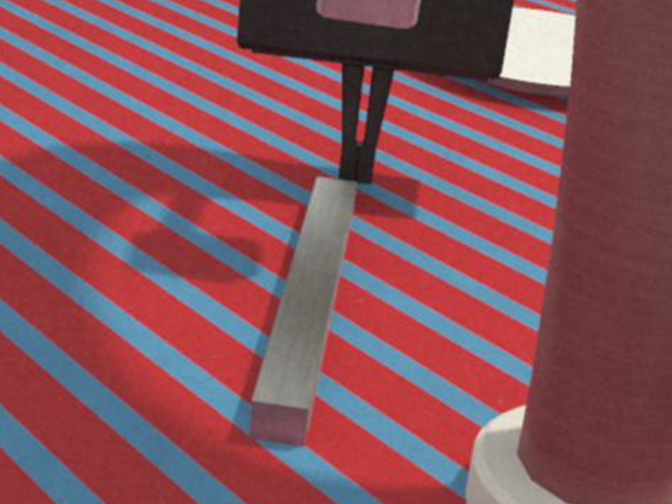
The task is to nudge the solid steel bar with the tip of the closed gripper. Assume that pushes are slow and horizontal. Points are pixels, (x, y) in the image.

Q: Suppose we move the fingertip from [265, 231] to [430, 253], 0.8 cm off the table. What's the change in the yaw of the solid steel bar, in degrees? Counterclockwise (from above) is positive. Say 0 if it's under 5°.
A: -32
